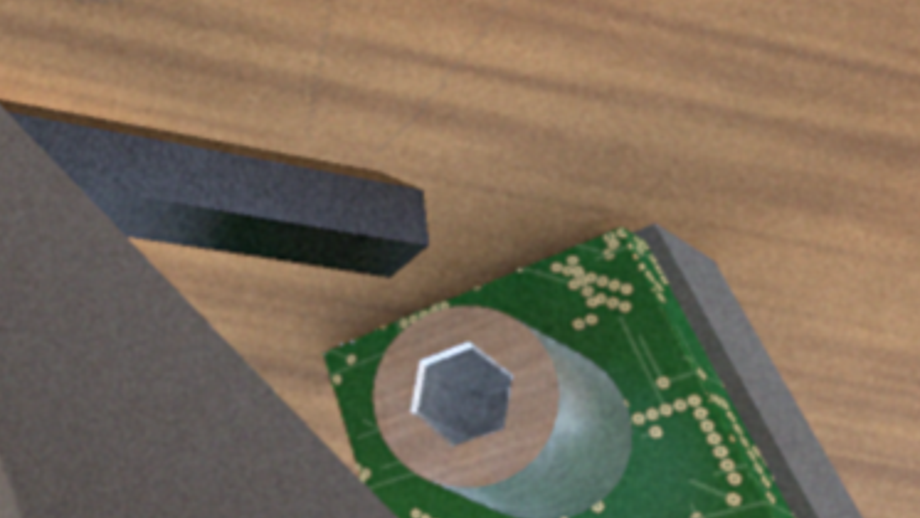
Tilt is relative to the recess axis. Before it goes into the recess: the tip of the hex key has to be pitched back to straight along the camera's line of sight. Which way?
Away from the lens
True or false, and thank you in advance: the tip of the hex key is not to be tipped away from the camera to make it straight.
False
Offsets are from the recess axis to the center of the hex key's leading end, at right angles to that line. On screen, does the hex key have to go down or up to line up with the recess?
Down
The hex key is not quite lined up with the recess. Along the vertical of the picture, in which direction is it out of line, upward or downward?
Upward
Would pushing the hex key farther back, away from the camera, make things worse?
No
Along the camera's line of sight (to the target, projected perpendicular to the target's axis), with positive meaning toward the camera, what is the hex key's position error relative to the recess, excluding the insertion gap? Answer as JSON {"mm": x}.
{"mm": 7.7}
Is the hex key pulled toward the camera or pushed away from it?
pulled
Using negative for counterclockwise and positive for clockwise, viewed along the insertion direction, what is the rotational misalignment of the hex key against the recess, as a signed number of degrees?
-8.3°
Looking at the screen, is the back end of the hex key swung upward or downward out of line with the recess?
downward
